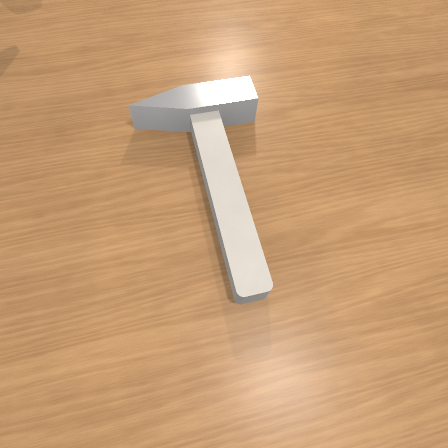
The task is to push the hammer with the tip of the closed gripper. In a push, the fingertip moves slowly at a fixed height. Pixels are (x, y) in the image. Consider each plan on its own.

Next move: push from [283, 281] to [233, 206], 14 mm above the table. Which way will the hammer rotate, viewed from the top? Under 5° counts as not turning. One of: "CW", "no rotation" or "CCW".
CW

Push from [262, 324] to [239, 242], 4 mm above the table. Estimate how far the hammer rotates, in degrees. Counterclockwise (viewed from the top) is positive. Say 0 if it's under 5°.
0
